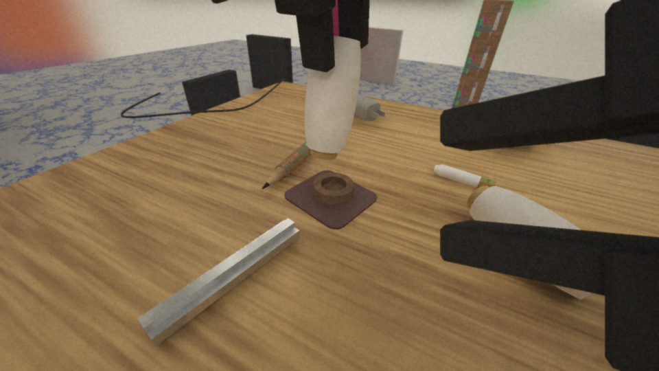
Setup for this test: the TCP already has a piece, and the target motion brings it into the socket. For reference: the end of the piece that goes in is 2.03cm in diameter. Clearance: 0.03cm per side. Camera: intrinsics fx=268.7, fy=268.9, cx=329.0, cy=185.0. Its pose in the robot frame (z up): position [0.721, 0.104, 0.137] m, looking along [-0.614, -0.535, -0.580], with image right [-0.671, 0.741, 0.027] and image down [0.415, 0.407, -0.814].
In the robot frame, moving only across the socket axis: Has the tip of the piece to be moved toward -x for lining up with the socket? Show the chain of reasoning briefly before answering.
Move to the right ≈ 8.5 mm, along [-0.66, 0.75, 0.00]
Move away from the viewer ≈ -0.2 mm, along [-0.75, -0.66, 0.00]
x: 8.5 × -0.66 + -0.2 × -0.75 = -5.5 mm
Final answer: yes

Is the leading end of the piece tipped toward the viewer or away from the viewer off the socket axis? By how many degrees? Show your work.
If it were straight, the piece would be seen about 61° from end-on
It's seen about 73° from end-on
Its tail end leans 73 - 61 = 12° away from the viewer, so its leading end points toward the viewer
Final answer: 12° toward

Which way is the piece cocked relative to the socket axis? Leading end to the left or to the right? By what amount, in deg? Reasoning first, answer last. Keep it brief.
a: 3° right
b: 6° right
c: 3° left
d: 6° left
Leading end at (323, 155)
50 mm back along its center line: (333, 86)
If it were straight, that would be at (324, 88)
The difference has a component of 7.9 px to the right
At about 1.49 px/mm, that's 7.9 / 1.49 = 5.3 mm
Its tail end leans asin(5.3 / 50) = 6° that way, so its leading end points to the left
Final answer: d

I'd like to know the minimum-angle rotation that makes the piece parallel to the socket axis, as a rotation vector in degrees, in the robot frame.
[-3, 13, 0]

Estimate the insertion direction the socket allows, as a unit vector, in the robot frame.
[0.00, 0.00, -1.00]

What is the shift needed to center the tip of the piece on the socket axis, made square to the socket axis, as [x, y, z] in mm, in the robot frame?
[-5.5, 6.5, 0.0]

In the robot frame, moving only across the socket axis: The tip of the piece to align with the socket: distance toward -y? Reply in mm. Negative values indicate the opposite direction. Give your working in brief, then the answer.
Move to the right ≈ 8.5 mm, along [-0.66, 0.75, 0.00]
Move away from the viewer ≈ -0.2 mm, along [-0.75, -0.66, 0.00]
y: 8.5 × 0.75 + -0.2 × -0.66 = 6.5 mm
Final answer: -6.5
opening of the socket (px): (333, 183)
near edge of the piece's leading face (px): (323, 159)
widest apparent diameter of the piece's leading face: 25 px
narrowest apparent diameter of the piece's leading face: 8 px
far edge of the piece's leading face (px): (323, 151)
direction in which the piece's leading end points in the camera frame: [-0.14, 0.91, 0.40]
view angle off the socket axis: 55°
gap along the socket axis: 25.6 mm
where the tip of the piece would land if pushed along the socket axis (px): (323, 183)
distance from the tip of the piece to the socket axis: 8.5 mm
